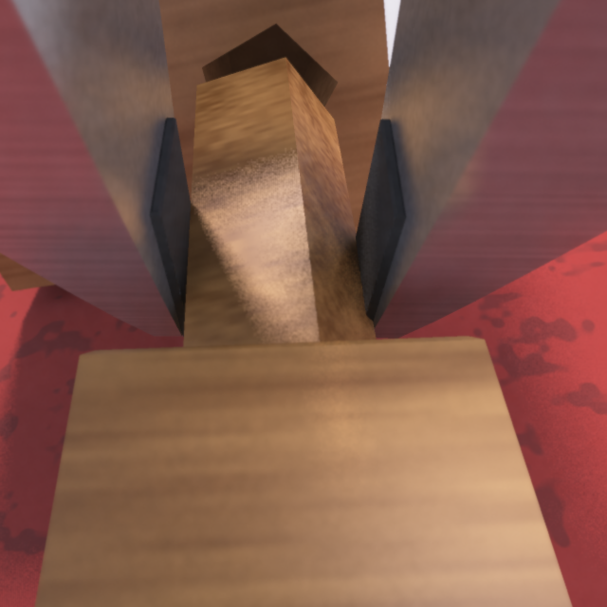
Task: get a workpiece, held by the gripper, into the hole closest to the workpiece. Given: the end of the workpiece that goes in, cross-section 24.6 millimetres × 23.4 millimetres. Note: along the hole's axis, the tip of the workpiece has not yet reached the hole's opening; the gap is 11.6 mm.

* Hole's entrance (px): (268, 96)
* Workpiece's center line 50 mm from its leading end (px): (277, 380)
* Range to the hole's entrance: 11.3 cm
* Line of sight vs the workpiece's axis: 38°
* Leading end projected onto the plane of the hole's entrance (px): (262, 94)
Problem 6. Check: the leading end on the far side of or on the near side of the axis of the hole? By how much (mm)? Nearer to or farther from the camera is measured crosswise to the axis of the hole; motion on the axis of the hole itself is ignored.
Near side, 0.3 mm
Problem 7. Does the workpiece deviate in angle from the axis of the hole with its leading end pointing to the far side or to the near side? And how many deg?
Near side, 12°
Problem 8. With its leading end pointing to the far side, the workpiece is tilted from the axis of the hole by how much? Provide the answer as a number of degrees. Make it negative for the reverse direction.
-12
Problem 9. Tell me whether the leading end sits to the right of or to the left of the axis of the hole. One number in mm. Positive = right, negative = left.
-1.1
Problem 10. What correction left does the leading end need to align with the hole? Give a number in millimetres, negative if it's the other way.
-1.1
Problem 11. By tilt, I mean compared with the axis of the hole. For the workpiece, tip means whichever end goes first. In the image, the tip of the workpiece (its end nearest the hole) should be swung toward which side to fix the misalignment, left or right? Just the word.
right
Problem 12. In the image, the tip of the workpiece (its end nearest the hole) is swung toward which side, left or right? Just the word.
left
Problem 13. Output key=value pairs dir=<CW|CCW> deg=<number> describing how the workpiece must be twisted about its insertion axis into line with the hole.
dir=CCW deg=12
